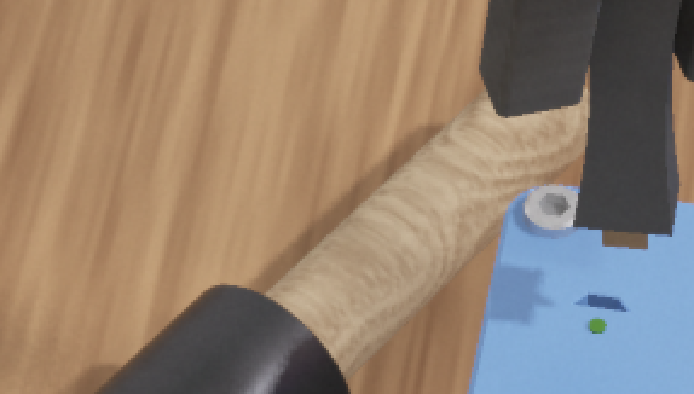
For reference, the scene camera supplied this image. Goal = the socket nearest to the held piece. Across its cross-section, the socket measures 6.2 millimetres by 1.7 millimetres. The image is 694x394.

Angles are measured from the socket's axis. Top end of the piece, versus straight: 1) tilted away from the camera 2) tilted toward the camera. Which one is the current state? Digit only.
1

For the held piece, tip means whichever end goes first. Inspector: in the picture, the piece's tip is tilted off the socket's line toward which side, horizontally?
Right

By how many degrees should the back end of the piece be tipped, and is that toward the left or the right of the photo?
4°, toward the right.

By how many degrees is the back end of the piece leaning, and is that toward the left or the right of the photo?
4°, toward the left.

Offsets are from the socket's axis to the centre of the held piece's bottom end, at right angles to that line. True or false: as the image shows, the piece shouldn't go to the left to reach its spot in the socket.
False

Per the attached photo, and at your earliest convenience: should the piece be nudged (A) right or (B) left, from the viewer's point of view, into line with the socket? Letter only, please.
B

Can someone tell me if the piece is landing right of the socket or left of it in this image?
It's landing right of it.

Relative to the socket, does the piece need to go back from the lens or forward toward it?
Back from the lens, 1.4 mm.

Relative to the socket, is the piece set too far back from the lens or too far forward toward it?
Too far forward toward the lens, 1.4 mm.
